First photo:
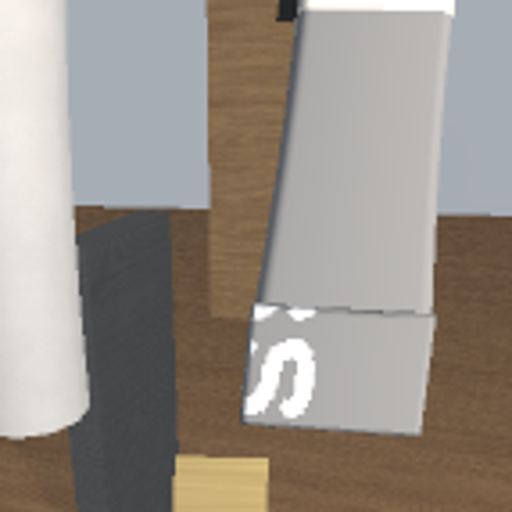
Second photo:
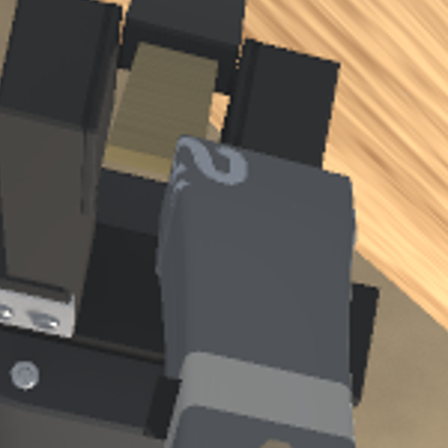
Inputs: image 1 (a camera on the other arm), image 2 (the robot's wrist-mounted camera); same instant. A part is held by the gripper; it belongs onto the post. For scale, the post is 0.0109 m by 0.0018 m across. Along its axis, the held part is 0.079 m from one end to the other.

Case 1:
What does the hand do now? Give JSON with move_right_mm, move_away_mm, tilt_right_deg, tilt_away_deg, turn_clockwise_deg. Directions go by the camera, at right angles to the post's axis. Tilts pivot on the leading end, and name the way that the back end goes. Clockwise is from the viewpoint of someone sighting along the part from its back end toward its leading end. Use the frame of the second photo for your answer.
{"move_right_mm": -12.0, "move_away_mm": -0.4, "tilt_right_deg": -3, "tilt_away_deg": -7, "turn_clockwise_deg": -2}

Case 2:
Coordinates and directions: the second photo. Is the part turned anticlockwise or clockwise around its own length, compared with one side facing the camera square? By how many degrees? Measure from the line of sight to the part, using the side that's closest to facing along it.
14.9 degrees clockwise

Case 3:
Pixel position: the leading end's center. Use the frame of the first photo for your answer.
(324, 430)

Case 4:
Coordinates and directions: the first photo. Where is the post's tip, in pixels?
(221, 457)

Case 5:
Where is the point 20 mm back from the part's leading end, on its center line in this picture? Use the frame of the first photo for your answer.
(344, 249)

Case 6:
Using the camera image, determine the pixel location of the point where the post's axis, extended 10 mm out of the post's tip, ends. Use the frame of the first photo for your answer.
(223, 371)

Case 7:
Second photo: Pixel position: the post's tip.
(152, 163)

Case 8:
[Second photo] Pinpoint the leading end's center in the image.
(255, 197)

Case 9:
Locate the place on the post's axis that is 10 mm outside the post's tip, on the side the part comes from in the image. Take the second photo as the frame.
(145, 193)

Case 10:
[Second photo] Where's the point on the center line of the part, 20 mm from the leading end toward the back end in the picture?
(256, 288)

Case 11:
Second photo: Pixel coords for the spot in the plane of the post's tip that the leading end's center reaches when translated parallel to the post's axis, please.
(256, 186)

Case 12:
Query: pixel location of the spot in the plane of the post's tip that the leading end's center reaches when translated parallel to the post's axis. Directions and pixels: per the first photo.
(323, 459)

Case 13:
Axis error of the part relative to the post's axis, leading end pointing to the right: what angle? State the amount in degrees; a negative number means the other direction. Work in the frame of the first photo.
-3.8
